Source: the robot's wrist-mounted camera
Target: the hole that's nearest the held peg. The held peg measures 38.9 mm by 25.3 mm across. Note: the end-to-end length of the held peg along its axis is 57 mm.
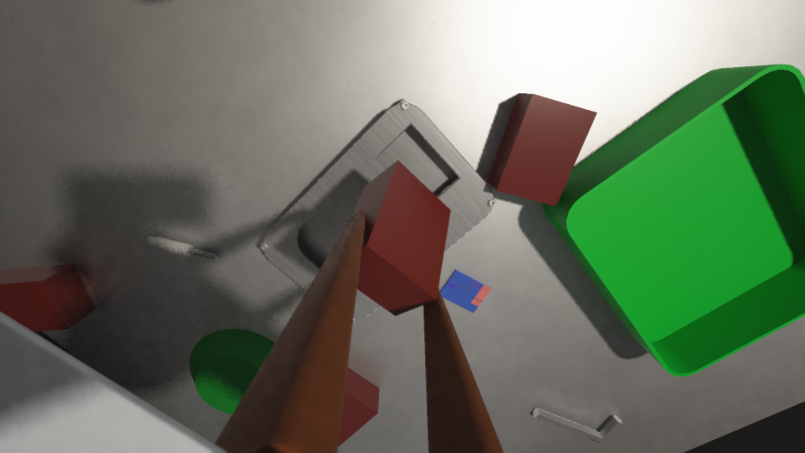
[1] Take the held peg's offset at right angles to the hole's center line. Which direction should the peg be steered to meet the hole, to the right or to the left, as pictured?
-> It should be steered to the right.
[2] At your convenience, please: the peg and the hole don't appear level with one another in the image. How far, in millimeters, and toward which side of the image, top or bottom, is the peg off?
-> Toward the bottom, 6.3 mm
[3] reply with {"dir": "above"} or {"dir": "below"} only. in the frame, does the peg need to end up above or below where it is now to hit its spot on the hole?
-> {"dir": "above"}
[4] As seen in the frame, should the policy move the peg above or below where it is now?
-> Above
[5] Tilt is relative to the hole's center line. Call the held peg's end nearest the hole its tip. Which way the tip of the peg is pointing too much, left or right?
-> It points too much to the right.
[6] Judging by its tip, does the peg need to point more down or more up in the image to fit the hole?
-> down
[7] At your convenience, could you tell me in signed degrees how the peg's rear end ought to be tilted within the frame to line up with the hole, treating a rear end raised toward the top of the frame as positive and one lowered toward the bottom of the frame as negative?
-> +23.3°
